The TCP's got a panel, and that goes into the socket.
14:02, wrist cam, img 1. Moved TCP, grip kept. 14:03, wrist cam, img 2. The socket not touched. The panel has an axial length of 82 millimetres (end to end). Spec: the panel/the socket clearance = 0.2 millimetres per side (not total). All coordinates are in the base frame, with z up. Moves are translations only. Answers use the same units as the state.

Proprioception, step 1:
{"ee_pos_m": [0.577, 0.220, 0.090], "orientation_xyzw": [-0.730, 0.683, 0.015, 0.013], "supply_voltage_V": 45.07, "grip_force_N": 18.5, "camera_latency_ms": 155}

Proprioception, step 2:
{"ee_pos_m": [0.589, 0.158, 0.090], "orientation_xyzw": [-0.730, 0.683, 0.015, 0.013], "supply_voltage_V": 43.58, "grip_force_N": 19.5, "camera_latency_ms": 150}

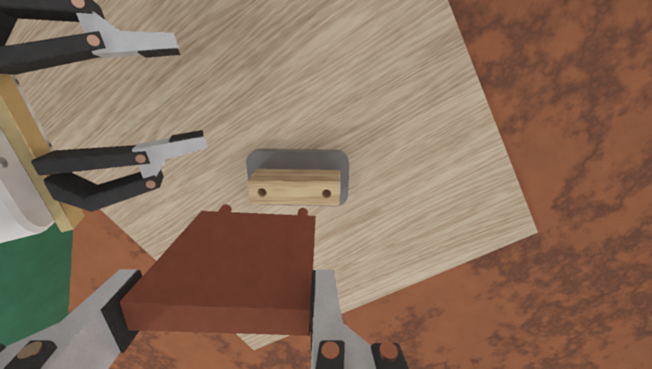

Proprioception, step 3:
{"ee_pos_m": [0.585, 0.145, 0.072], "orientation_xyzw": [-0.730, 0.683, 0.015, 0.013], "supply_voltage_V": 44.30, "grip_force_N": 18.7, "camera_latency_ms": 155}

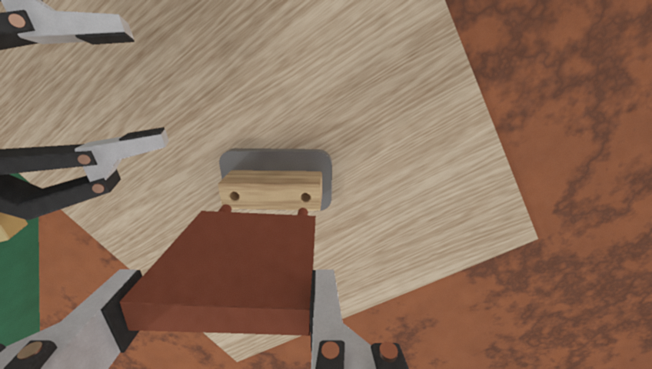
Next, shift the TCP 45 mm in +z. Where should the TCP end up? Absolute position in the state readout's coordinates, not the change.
[0.585, 0.145, 0.117]
